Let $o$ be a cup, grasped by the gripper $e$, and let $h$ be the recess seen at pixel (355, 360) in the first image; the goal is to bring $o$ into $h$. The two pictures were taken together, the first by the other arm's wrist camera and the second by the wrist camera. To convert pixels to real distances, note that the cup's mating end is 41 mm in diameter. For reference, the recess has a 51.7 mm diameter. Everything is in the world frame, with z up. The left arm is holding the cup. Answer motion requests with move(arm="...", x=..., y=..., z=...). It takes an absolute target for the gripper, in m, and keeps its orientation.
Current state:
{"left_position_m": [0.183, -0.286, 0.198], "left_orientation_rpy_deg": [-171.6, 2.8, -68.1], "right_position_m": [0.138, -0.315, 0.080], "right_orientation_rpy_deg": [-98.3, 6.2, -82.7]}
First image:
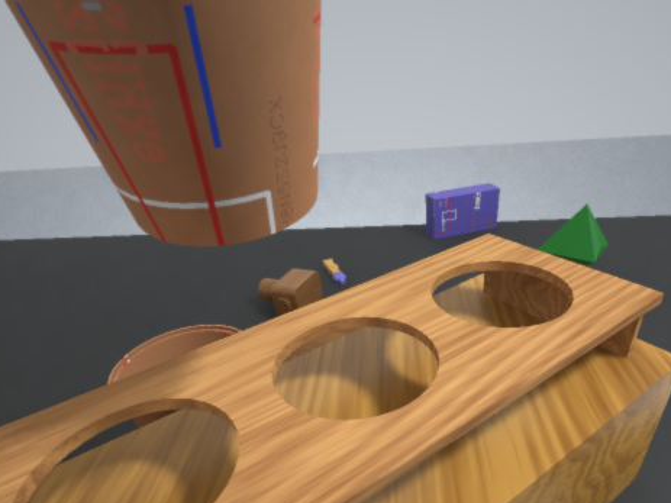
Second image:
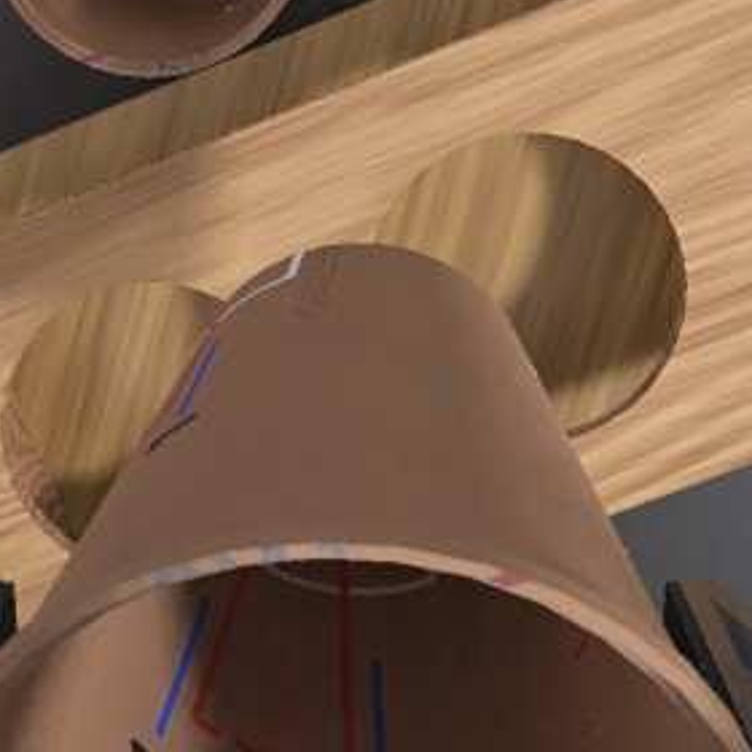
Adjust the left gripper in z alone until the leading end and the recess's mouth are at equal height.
move(arm="left", x=0.183, y=-0.286, z=0.144)

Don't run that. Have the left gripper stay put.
move(arm="left", x=0.183, y=-0.286, z=0.198)
